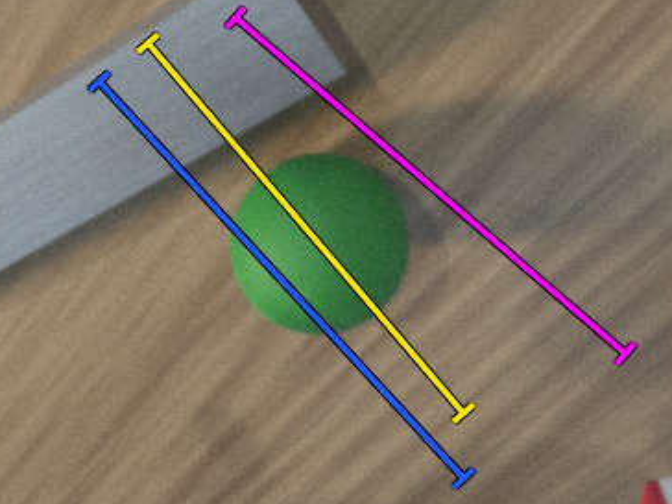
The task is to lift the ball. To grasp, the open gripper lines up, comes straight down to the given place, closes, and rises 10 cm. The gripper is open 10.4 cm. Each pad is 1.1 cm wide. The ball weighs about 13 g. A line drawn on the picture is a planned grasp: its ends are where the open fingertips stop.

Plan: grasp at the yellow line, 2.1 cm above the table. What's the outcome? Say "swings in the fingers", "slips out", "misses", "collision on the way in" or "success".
success
